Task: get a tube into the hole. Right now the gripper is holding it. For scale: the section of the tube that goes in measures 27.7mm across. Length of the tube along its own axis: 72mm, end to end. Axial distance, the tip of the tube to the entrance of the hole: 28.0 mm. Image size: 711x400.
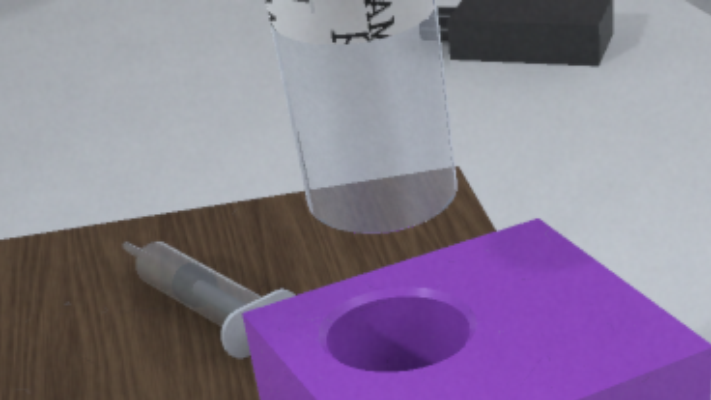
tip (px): (383, 196)
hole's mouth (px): (397, 327)
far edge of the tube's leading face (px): (378, 163)
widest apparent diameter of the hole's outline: 145 px
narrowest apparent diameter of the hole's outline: 76 px
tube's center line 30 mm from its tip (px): (357, 38)
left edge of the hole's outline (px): (325, 335)
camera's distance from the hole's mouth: 25.8 cm
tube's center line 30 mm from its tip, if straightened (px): (363, 33)

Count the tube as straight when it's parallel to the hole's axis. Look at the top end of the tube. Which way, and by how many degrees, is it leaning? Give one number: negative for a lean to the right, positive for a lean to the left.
+2°

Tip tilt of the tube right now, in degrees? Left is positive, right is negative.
-2°

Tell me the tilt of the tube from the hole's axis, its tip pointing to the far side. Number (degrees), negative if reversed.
4

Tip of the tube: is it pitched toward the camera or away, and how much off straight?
Away, 4°

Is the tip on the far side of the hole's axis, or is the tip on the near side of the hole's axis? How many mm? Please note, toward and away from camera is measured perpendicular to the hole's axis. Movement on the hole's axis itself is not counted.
far side, 0.3 mm
